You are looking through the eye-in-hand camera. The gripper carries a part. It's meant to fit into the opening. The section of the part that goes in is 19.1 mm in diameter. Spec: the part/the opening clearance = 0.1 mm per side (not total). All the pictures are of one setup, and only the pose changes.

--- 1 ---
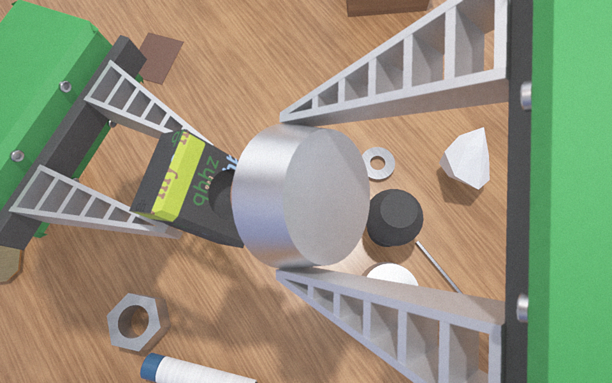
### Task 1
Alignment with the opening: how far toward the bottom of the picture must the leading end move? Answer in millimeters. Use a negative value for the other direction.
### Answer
0
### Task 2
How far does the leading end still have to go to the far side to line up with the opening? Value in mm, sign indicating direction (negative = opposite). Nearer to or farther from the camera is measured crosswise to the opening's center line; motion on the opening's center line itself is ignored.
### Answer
0
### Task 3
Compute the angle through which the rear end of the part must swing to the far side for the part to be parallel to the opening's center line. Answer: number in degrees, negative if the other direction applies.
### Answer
0
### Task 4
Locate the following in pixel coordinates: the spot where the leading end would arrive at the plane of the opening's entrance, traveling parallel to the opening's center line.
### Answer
[230, 194]
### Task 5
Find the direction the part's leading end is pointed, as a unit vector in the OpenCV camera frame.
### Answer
[-0.73, -0.01, 0.68]

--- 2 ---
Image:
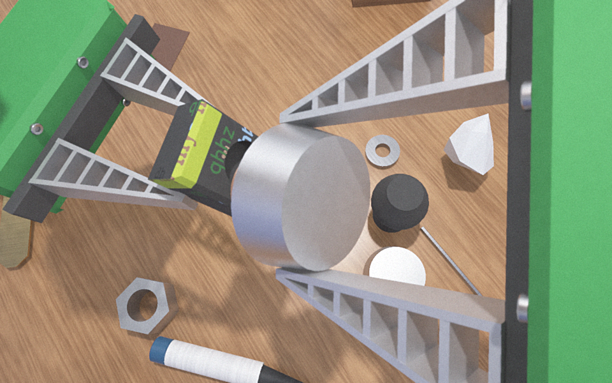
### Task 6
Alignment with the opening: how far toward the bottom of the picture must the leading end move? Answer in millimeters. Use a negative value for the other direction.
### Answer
-8
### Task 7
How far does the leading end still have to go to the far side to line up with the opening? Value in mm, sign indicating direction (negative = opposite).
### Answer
7
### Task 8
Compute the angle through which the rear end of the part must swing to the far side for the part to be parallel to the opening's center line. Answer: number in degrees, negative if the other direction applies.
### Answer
1
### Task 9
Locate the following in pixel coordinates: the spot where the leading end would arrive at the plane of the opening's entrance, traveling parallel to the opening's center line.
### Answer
[232, 186]
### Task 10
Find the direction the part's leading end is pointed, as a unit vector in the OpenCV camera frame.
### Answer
[-0.72, -0.14, 0.68]

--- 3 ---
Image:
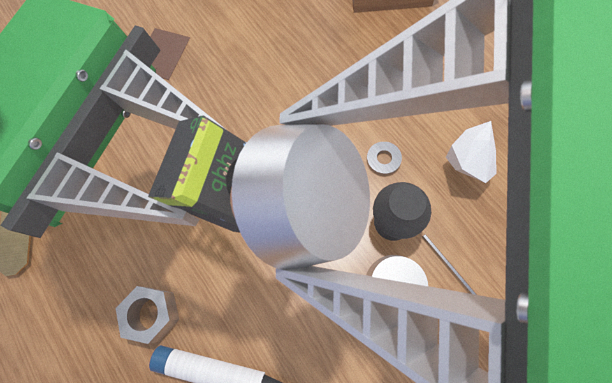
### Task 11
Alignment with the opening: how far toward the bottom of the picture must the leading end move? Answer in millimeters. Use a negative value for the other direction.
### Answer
-7
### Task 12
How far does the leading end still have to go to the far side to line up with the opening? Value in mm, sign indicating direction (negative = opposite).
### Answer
5
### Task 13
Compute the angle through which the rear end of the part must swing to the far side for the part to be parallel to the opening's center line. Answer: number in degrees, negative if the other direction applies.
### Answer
0
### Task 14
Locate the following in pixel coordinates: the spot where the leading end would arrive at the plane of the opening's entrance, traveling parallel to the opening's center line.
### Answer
[235, 201]
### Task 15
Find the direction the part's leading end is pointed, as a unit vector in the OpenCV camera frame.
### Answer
[-0.73, 0.09, 0.68]

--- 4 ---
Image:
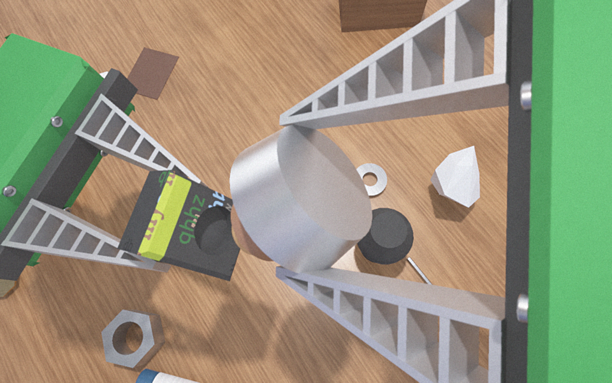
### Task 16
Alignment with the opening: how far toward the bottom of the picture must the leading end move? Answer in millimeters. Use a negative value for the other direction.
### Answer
0
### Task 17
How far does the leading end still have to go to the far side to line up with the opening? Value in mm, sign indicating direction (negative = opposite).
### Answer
0
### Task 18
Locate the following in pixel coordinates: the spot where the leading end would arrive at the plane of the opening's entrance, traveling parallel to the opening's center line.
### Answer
[216, 230]
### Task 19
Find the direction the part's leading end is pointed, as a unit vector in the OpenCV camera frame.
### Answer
[-0.68, 0.49, 0.55]

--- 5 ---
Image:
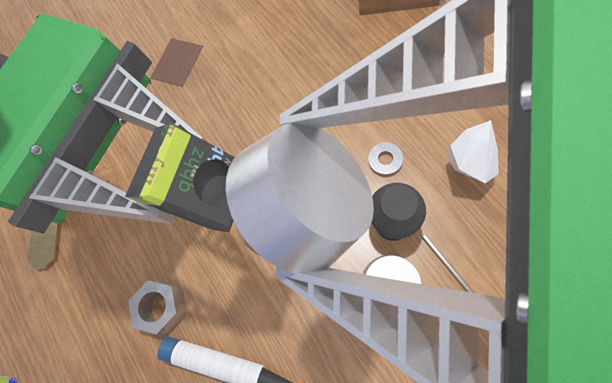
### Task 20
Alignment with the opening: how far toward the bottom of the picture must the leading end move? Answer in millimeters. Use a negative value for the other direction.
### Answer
-18
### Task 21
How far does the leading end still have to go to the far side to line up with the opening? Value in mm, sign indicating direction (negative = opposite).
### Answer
-2
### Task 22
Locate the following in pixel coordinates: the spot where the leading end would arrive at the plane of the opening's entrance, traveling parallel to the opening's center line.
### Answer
[216, 225]
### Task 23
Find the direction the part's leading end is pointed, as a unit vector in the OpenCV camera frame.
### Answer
[-0.60, 0.46, 0.65]

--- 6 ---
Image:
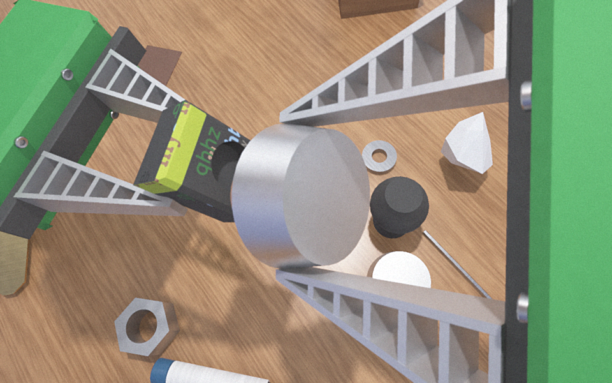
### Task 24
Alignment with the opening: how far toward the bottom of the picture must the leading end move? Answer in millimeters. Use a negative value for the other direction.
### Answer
-11
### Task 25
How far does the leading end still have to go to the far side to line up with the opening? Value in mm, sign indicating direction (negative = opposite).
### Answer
2
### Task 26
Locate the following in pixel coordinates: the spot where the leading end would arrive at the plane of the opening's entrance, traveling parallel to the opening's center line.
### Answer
[233, 196]
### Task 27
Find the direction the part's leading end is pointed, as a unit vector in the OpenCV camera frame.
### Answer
[-0.73, -0.01, 0.68]

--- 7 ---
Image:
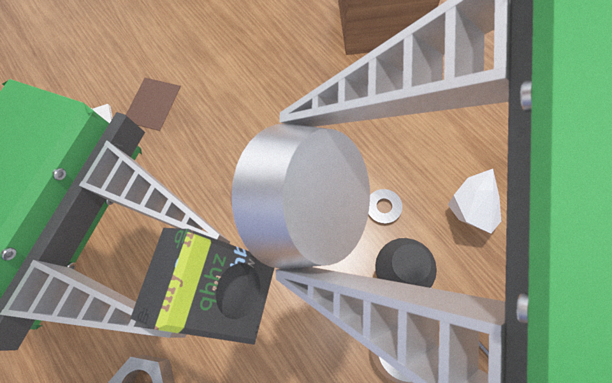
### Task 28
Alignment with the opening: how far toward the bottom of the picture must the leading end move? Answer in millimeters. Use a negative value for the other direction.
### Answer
34
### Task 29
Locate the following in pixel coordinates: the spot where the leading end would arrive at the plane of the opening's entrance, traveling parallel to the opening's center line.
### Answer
[245, 195]
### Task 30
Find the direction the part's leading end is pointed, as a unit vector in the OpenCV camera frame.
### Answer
[-0.73, -0.01, 0.68]

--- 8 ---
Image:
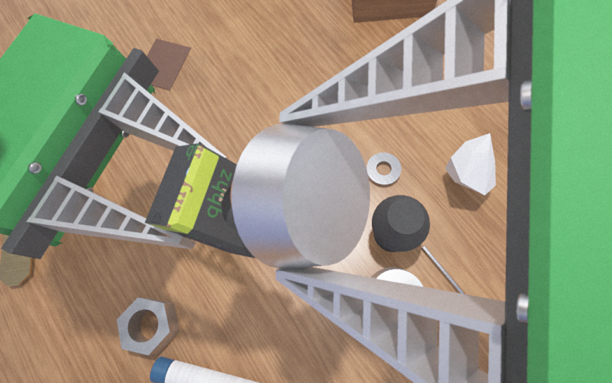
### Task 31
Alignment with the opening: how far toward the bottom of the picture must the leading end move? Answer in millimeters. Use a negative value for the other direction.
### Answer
4
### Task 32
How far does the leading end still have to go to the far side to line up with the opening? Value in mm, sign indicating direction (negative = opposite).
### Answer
5
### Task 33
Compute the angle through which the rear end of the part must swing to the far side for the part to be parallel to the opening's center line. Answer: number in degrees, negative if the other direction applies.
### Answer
-1
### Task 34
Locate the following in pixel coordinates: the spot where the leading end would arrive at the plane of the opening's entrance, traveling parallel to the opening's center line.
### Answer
[232, 194]
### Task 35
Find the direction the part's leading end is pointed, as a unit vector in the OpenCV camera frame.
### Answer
[-0.73, -0.01, 0.68]
